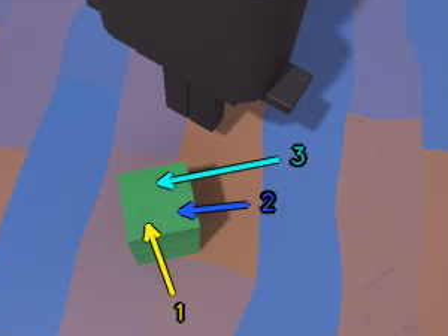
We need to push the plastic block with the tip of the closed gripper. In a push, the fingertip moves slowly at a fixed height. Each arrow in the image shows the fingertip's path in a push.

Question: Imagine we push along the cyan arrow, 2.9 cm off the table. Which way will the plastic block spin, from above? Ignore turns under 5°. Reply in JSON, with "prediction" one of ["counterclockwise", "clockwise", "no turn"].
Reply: {"prediction": "counterclockwise"}
